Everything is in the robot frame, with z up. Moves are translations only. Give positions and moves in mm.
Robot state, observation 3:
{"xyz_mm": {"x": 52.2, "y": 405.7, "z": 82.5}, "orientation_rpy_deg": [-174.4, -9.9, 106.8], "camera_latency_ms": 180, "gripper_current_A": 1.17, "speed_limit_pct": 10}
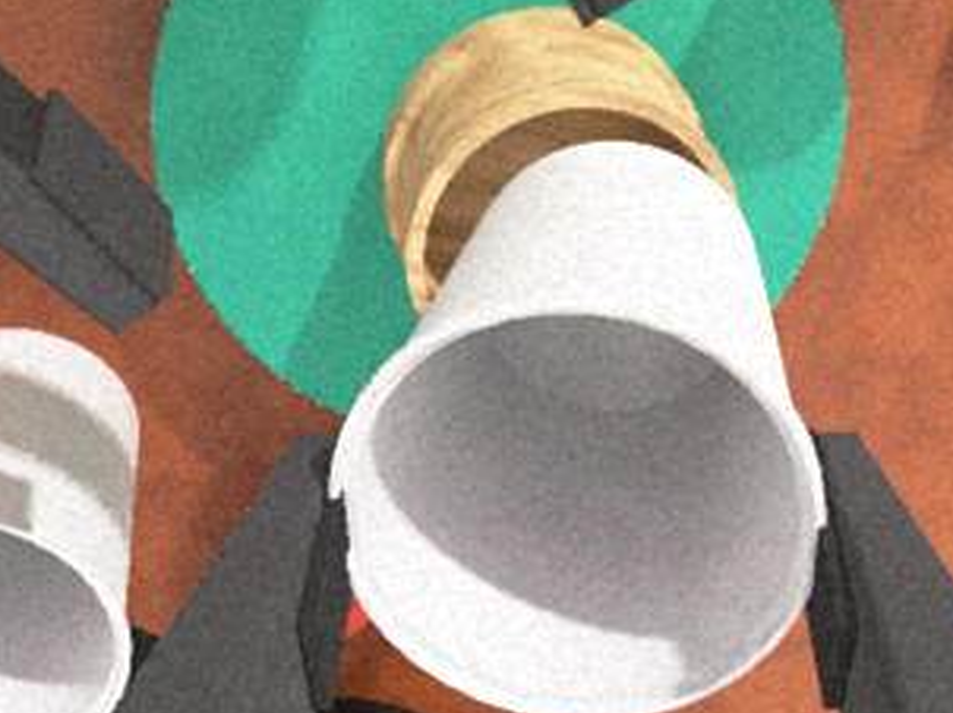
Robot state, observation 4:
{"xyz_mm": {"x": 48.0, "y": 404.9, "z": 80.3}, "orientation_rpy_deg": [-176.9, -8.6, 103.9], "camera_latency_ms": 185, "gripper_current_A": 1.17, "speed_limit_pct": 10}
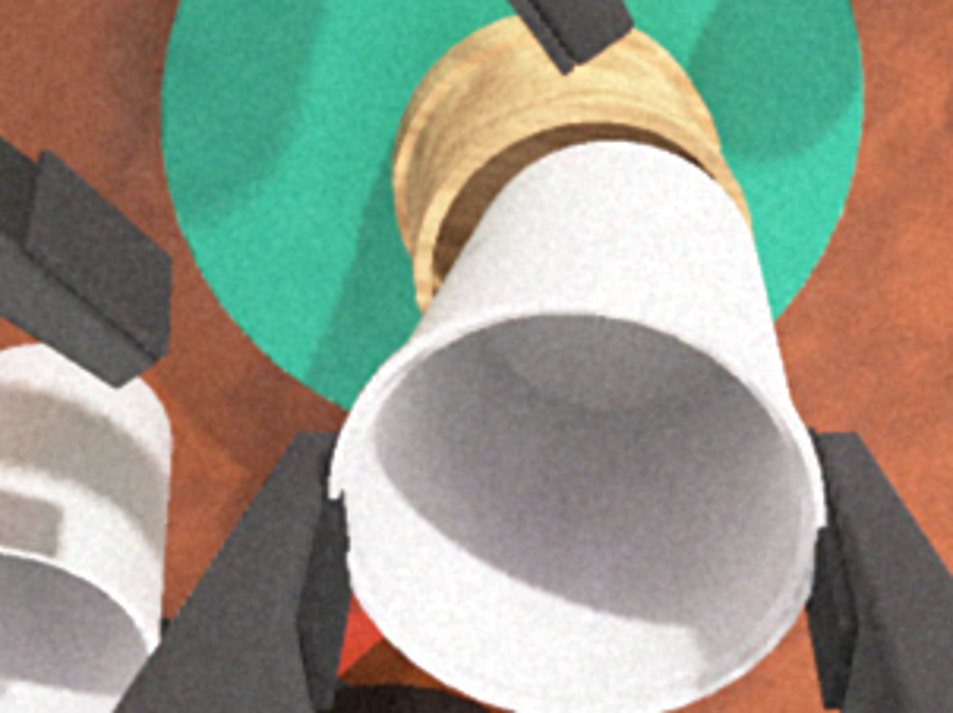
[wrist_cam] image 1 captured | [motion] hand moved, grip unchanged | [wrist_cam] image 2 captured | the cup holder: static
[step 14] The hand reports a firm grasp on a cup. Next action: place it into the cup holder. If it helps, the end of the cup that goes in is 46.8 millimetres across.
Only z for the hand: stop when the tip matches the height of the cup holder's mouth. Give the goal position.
{"x": 48.0, "y": 404.9, "z": 74.2}

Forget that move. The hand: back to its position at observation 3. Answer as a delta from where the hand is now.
{"x": 4.2, "y": 0.8, "z": 2.2}
